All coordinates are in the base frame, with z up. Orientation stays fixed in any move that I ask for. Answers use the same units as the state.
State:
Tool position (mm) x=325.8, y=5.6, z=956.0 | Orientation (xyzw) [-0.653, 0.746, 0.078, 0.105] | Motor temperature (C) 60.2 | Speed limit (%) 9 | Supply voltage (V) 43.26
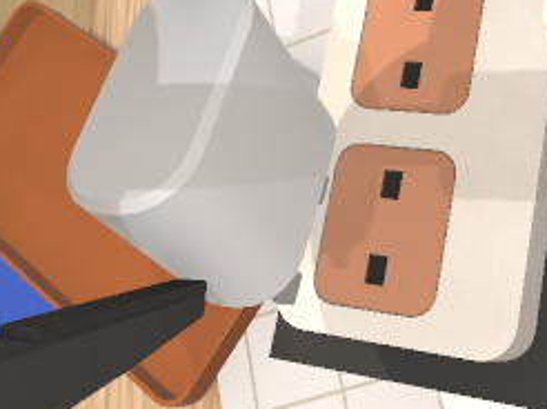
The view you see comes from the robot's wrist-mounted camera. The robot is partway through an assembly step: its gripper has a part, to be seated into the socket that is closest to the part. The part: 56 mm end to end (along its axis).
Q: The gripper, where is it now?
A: x=325.8, y=5.6, z=956.0
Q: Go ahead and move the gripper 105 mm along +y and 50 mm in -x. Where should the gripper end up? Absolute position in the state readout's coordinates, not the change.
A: x=275.8, y=110.6, z=956.0
